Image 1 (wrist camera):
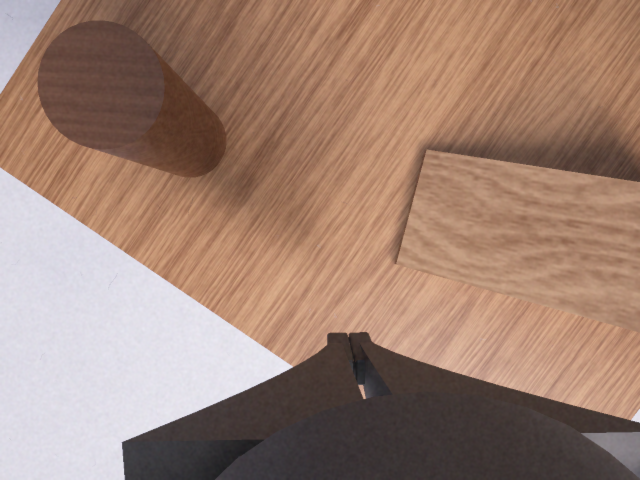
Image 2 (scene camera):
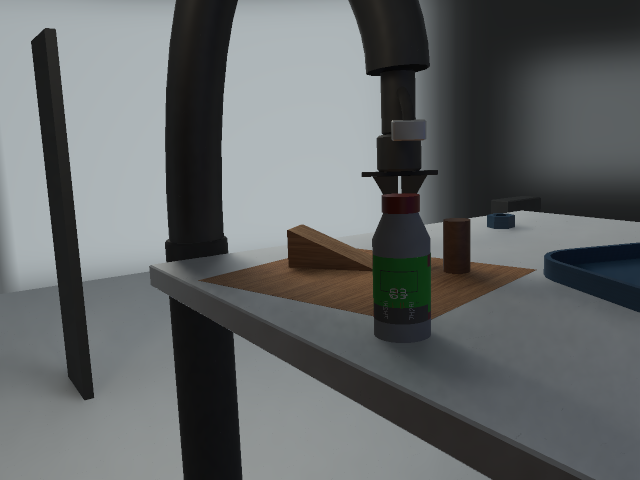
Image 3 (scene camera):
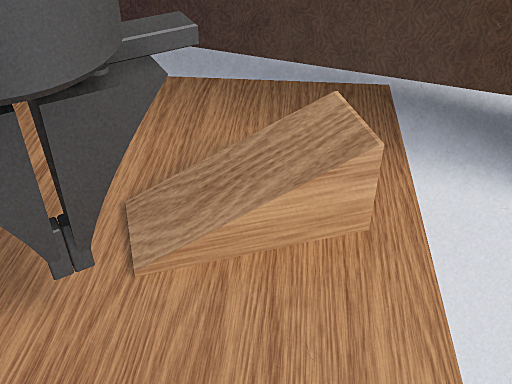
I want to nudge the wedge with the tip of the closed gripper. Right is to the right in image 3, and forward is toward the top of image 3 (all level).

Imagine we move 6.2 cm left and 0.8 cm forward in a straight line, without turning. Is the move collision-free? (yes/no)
yes
